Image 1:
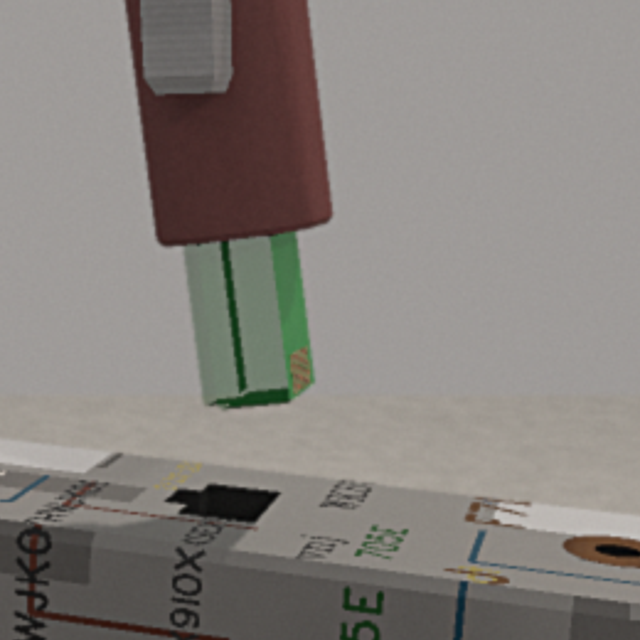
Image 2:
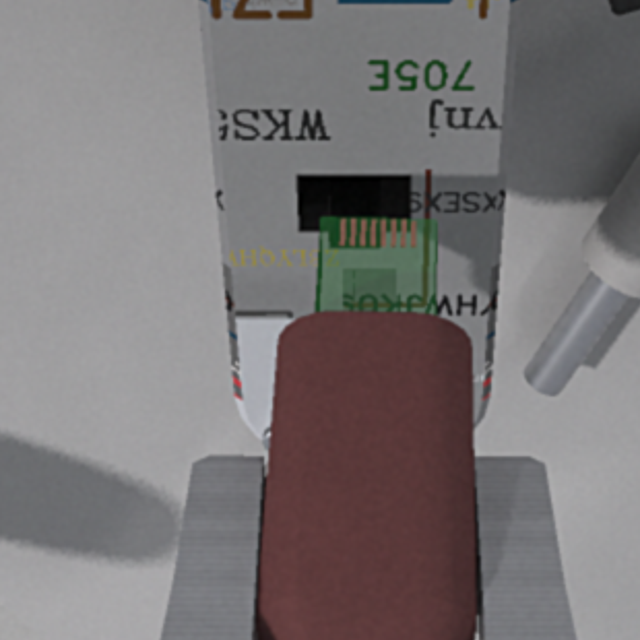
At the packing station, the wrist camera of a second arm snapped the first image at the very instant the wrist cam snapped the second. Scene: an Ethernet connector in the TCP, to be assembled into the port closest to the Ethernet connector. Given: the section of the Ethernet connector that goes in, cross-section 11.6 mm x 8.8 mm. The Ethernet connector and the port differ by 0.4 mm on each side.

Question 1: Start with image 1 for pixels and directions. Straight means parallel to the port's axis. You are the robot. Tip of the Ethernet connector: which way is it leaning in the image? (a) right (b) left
a

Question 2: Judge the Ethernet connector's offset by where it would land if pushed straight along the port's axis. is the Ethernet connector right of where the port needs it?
yes

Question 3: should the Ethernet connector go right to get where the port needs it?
no

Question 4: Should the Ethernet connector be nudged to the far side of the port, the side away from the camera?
Yes

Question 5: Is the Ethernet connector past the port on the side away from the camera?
No

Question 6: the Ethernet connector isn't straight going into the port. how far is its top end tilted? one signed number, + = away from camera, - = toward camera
+4°

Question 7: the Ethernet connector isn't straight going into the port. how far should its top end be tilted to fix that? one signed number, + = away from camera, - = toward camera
-4°
